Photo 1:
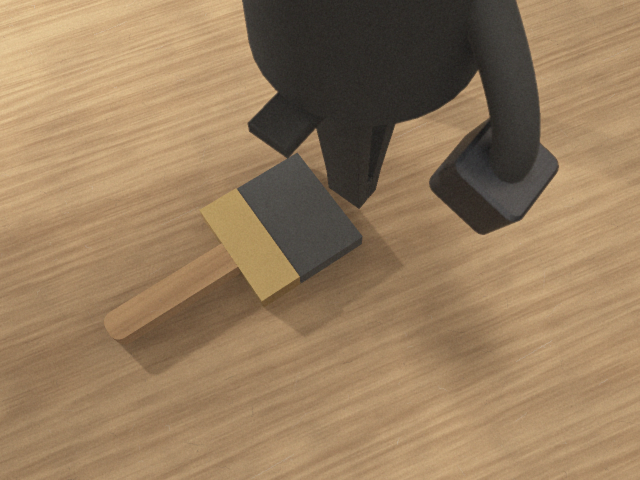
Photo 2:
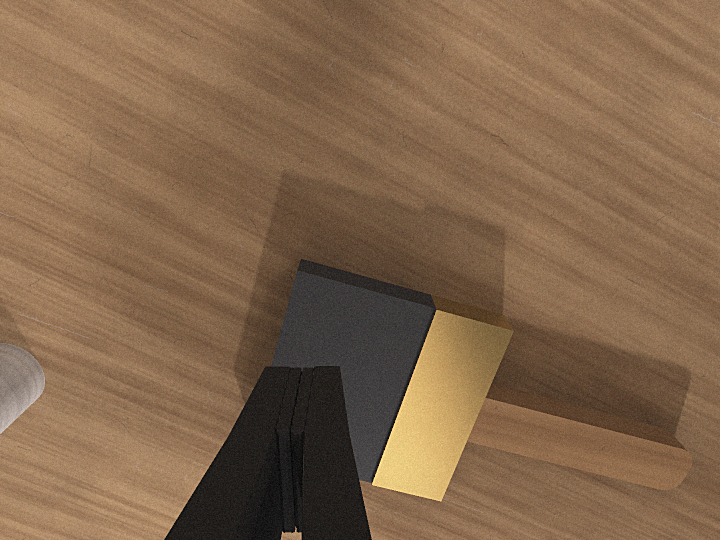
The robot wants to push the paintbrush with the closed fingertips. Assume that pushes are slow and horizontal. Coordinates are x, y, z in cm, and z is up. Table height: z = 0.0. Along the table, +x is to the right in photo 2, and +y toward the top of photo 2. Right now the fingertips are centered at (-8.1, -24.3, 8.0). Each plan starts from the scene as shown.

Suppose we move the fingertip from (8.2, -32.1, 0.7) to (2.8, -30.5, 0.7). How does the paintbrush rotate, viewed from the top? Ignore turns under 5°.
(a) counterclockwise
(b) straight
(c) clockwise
b

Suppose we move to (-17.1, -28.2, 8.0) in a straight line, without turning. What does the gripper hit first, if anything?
Nothing

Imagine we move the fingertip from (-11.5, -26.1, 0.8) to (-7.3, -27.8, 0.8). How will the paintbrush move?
It slides along with almost no turn.

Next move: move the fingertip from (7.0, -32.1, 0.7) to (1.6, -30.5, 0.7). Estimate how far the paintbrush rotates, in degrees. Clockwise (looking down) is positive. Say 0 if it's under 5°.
0

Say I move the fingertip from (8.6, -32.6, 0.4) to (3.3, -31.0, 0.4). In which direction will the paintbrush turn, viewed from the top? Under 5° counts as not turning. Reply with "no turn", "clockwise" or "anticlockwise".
no turn

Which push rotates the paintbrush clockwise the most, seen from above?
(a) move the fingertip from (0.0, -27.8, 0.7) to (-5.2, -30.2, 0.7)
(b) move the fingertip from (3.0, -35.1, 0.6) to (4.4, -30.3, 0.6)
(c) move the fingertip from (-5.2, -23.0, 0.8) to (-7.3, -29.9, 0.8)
(a)
